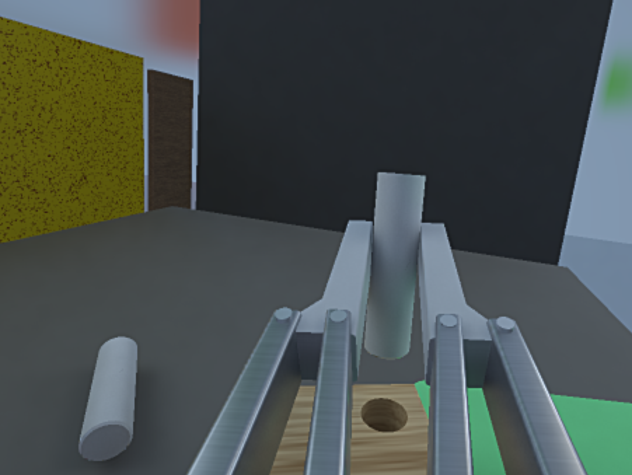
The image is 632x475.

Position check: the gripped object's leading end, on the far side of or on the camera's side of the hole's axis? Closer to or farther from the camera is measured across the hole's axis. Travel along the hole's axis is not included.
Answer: Far side
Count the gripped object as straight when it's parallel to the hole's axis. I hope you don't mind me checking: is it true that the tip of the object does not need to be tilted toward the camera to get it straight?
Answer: Yes
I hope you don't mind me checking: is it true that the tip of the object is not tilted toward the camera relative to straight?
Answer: No
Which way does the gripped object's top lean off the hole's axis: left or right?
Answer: Left
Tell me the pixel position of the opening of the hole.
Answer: (384, 414)
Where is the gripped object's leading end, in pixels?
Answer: (386, 349)
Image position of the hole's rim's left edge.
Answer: (361, 410)
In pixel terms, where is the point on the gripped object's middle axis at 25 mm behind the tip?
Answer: (391, 291)
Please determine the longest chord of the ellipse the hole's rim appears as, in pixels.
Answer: 47
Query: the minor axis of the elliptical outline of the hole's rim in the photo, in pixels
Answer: 33
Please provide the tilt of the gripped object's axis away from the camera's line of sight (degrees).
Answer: 64
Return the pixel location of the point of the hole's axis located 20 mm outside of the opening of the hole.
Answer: (389, 371)
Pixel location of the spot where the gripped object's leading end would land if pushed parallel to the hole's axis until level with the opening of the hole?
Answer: (379, 404)
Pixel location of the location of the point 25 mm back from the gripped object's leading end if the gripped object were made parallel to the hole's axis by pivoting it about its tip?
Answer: (393, 294)
